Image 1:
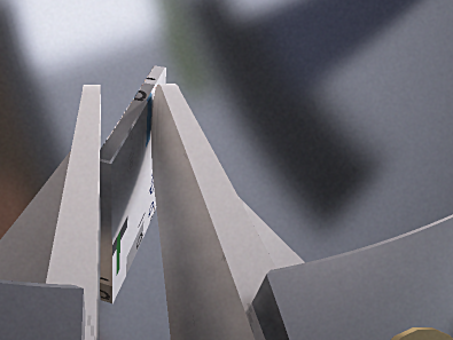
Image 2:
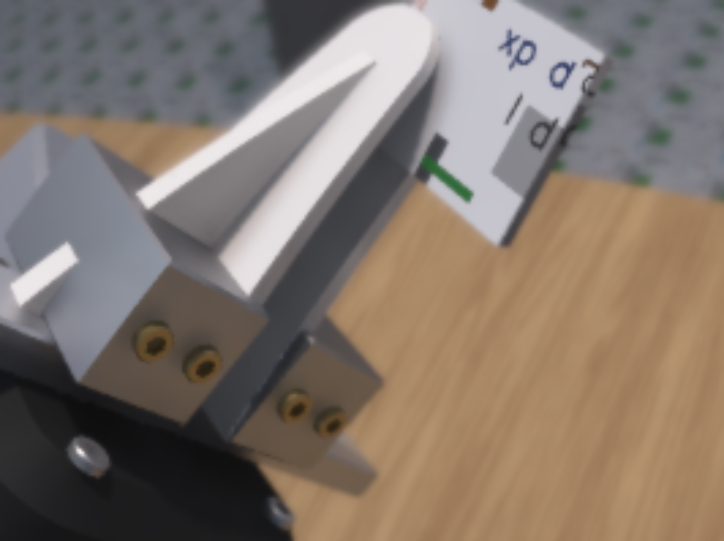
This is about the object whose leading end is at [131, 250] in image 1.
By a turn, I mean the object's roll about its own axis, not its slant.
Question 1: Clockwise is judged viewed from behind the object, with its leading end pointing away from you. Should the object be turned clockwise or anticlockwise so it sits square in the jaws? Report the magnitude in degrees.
Anticlockwise, 22°
